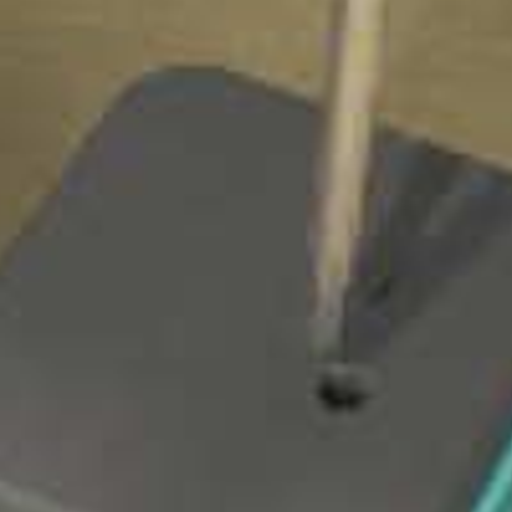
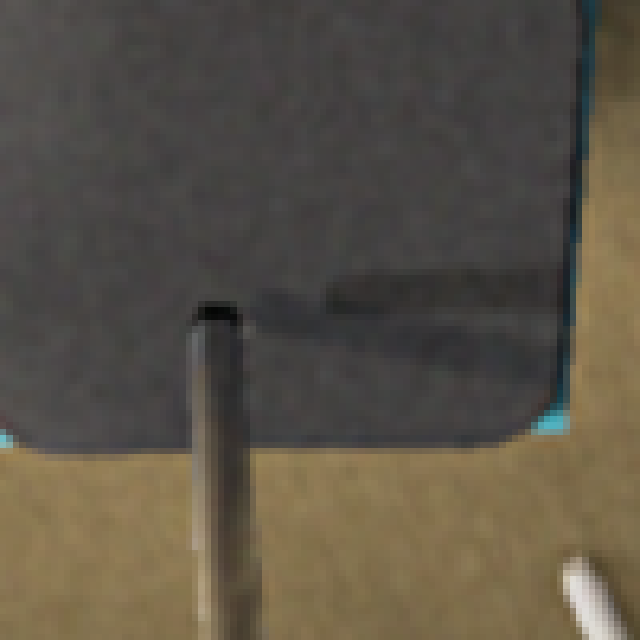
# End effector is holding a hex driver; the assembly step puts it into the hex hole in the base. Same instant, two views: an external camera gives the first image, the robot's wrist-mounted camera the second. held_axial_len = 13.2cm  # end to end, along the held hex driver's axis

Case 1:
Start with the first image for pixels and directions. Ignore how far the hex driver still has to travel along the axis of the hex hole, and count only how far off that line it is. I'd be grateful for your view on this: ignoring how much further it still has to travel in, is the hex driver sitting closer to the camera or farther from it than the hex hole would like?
farther
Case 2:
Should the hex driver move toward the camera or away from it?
toward
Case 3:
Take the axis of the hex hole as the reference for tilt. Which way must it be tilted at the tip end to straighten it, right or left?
right
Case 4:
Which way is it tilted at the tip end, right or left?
left
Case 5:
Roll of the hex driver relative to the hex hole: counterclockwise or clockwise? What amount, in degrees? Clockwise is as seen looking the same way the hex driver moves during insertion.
Hard to tell from this view: probably between 21° clockwise and 9° counterclockwise. A closer look or another angle would help.
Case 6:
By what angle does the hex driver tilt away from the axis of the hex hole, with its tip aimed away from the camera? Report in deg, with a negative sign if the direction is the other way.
-3
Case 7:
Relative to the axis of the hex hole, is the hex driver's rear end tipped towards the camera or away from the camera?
away
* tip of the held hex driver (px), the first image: [322, 333]
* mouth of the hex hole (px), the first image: [344, 387]
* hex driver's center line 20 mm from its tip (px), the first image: [336, 208]
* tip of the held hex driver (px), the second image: [214, 337]
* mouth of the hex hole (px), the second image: [220, 325]
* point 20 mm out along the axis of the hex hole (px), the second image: [209, 411]
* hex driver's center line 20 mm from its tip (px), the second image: [220, 438]
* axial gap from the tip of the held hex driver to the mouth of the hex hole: 8.1 mm
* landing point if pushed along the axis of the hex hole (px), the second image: [219, 305]
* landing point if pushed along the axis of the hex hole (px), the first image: [323, 379]
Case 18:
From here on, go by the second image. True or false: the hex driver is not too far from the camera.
True
